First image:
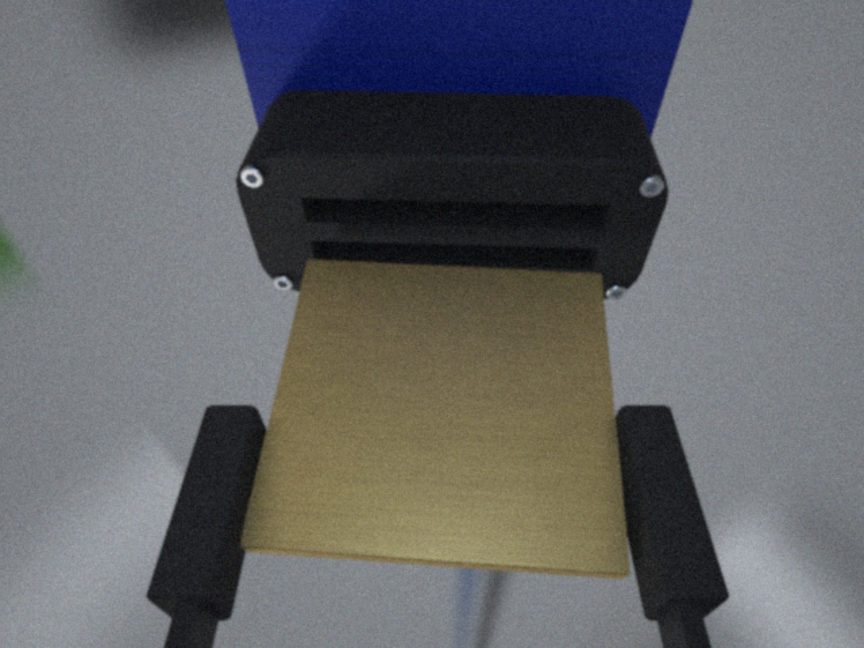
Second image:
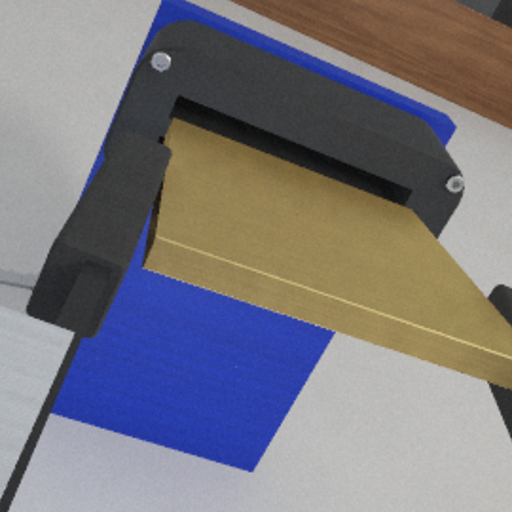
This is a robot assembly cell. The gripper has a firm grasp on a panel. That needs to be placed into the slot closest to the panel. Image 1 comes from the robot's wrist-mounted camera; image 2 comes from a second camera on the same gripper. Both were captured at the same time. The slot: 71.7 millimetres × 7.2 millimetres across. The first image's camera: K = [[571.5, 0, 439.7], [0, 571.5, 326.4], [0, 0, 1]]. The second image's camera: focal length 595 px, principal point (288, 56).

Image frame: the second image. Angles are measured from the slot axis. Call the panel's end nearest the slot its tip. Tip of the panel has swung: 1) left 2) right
1

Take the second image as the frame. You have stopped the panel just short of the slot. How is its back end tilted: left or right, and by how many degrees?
Right, 7°

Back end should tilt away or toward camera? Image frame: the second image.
away

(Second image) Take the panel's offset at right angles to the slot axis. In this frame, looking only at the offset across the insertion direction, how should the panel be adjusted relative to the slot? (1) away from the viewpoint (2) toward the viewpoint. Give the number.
2

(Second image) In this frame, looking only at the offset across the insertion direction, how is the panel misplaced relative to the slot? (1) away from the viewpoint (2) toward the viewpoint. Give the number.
1

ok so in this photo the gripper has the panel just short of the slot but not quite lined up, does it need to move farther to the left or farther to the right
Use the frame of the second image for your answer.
farther to the right

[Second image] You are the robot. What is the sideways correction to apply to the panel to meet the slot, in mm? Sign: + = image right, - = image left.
+1 mm

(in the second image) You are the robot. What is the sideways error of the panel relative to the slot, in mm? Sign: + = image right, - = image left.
-1 mm
